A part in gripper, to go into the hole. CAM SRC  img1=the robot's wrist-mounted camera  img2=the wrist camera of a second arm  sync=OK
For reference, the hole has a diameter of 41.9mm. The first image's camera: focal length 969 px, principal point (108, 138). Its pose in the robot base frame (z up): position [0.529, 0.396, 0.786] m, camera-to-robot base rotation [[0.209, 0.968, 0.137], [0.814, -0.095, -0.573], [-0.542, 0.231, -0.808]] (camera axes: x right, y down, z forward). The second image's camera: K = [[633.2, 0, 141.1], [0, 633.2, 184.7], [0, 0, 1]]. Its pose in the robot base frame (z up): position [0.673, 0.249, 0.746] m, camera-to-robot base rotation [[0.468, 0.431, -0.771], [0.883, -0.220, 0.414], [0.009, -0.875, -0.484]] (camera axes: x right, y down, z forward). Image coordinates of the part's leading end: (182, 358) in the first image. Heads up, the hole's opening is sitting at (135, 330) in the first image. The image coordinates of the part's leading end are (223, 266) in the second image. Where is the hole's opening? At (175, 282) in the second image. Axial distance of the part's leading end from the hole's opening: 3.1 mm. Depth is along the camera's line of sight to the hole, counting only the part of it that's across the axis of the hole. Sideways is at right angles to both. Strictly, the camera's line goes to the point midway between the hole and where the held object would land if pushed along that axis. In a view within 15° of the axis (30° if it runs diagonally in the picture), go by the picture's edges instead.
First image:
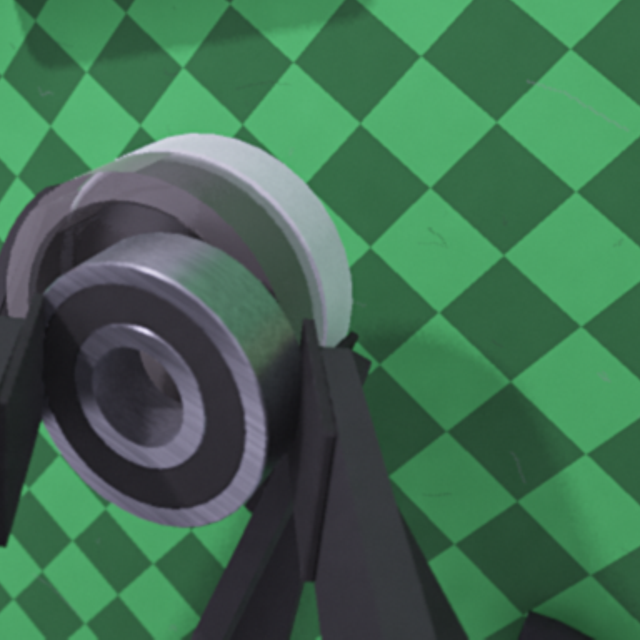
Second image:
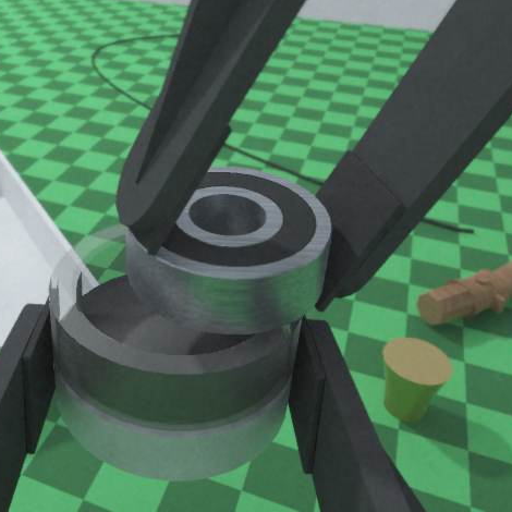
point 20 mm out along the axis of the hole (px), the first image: (65, 382)
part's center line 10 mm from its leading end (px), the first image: (148, 387)
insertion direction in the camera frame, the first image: [0.54, -0.22, 0.82]
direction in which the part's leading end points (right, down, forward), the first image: [0.56, -0.24, 0.79]
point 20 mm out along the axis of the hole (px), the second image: (179, 199)
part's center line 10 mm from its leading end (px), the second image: (226, 226)
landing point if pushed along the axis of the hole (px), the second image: (222, 278)
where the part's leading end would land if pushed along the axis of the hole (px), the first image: (191, 351)

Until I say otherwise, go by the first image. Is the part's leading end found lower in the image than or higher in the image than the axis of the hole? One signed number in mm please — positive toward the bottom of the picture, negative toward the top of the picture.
8.0

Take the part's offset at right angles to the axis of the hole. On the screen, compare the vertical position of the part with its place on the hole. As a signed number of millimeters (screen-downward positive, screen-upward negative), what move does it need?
-8.0 mm

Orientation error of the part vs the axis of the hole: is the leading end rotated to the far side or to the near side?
near side

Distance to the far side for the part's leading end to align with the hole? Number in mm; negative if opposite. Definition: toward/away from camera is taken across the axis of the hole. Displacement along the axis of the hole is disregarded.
6.5

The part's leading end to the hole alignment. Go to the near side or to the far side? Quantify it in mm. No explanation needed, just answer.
6.5 mm to the far side
